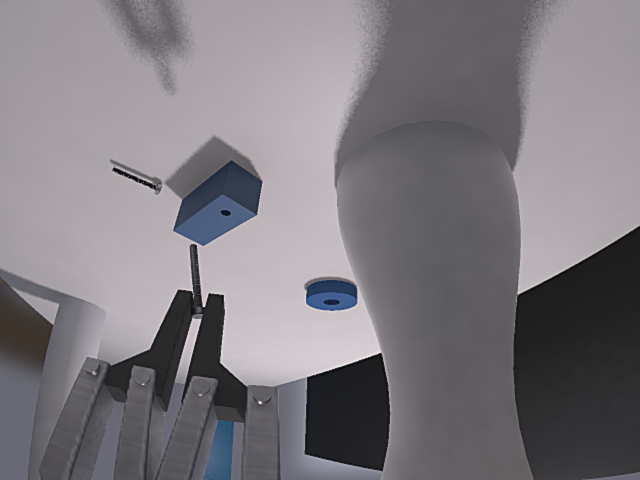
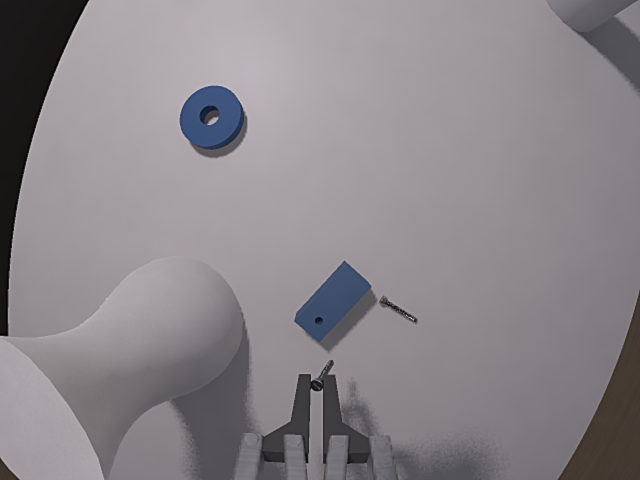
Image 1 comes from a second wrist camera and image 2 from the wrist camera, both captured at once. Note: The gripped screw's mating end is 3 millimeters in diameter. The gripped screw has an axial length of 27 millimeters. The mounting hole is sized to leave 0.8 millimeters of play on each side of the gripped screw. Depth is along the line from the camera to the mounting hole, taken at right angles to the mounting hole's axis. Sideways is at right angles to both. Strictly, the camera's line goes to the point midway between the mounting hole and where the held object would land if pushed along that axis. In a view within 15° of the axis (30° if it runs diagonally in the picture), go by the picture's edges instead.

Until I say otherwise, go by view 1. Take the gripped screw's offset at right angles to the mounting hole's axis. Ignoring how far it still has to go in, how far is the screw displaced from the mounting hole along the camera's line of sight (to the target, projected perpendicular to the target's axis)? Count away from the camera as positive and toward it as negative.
-12.1 mm
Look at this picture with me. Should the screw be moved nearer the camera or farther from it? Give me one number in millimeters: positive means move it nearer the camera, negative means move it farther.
-12.1 mm
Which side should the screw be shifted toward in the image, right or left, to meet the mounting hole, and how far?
Right, 9.6 mm
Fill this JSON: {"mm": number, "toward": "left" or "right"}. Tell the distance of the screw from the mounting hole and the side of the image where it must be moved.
{"mm": 9.6, "toward": "right"}
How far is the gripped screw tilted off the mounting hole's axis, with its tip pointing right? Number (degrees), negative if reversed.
-15.2
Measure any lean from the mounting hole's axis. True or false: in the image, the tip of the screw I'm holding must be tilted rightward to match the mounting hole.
True
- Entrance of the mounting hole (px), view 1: (225, 212)
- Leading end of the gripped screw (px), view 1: (193, 245)
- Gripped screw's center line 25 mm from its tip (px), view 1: (199, 311)
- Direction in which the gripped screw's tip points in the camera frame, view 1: [-0.25, -0.85, 0.47]
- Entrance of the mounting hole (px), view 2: (318, 320)
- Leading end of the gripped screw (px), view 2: (331, 362)
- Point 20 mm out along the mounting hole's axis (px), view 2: (318, 332)
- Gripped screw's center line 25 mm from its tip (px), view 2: (317, 384)
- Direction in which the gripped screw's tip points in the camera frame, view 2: [0.27, -0.05, 0.96]
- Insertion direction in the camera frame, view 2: [0.00, -0.05, 1.00]
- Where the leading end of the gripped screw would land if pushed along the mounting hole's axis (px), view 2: (330, 344)
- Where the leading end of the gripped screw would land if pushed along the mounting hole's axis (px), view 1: (207, 190)
